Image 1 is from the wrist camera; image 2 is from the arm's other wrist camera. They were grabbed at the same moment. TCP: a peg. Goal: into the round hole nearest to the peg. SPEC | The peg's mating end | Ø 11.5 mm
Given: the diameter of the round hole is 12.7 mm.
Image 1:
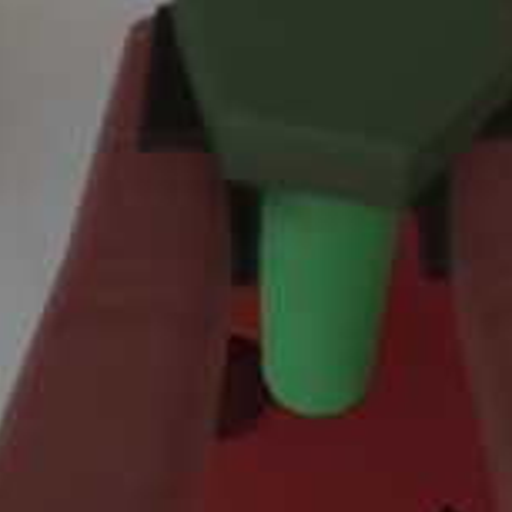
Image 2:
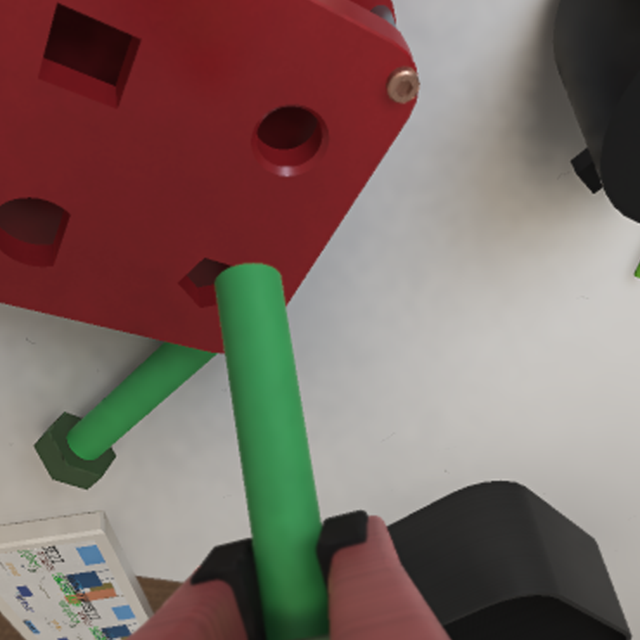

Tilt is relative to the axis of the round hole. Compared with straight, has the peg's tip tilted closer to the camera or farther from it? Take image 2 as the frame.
Closer to the camera.

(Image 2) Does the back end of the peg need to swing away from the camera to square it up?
No

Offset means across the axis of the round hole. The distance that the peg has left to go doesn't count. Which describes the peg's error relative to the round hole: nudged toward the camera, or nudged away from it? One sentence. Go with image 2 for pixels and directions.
It's nudged away from the camera.

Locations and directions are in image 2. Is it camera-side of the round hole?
No.

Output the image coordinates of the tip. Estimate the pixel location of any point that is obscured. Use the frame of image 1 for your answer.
(316, 362)

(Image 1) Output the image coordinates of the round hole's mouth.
(224, 381)

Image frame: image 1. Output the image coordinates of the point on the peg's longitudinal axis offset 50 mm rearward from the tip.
(334, 152)

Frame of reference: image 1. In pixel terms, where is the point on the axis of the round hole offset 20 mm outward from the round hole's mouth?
(207, 373)

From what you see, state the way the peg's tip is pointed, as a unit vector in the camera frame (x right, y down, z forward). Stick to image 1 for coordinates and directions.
[0.02, 0.43, 0.90]

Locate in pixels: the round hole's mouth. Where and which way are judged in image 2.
(290, 141)

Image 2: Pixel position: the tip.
(248, 281)

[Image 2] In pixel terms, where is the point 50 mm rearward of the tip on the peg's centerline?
(291, 563)

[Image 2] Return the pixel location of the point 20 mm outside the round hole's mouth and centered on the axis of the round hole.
(307, 214)

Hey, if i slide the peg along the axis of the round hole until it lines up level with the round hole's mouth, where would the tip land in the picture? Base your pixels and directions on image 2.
(226, 162)

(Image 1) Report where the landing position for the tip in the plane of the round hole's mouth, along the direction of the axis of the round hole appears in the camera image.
(325, 376)
